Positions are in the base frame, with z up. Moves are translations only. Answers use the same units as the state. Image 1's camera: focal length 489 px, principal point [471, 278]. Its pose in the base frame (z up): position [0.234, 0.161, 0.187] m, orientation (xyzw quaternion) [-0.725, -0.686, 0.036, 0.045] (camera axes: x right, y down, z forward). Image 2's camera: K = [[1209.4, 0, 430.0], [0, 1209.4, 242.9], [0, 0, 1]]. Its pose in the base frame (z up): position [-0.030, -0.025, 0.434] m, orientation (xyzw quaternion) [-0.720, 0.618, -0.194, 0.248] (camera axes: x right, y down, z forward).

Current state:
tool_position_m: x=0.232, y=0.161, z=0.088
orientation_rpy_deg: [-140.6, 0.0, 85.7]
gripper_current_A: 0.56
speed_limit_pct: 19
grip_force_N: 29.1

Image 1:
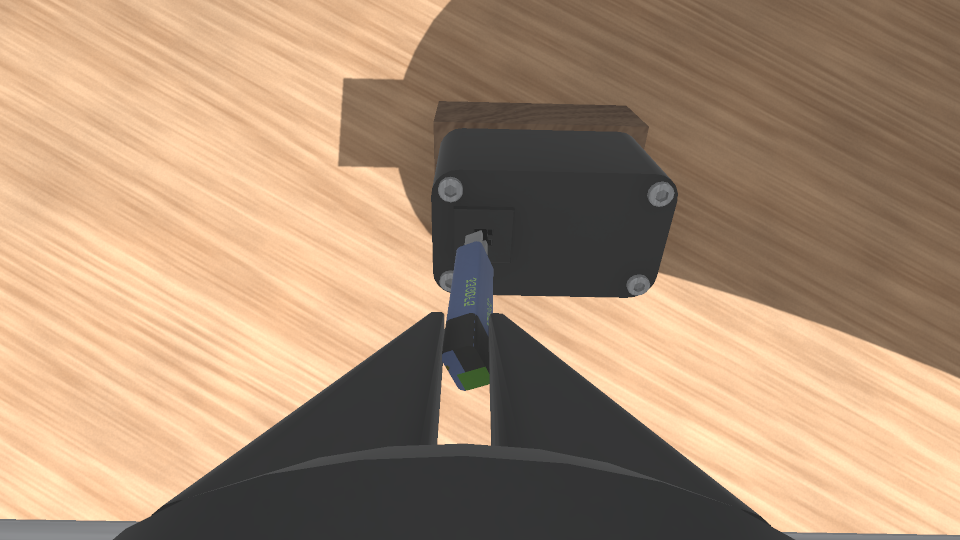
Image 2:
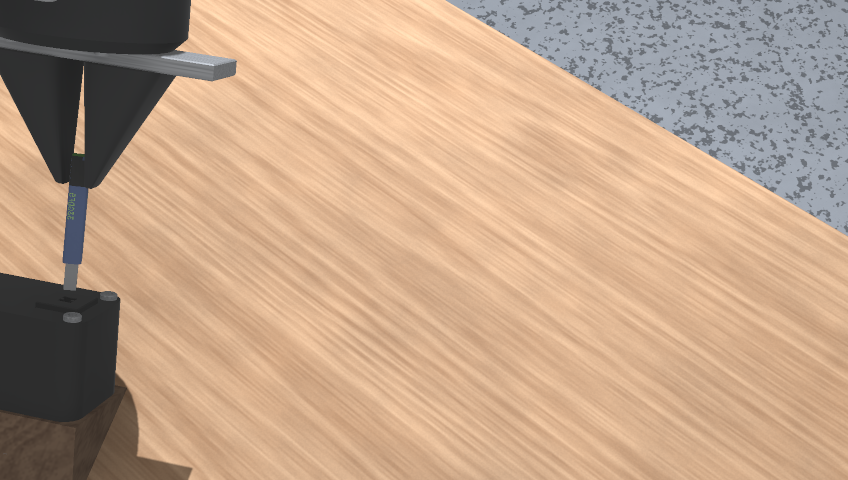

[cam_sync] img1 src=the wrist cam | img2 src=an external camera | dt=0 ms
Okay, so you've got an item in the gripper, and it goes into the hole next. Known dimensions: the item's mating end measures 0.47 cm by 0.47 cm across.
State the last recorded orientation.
[-140.6, 0.0, 85.7]
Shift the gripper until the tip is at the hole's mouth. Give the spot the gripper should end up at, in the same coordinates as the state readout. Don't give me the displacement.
x=0.230, y=0.163, z=0.082
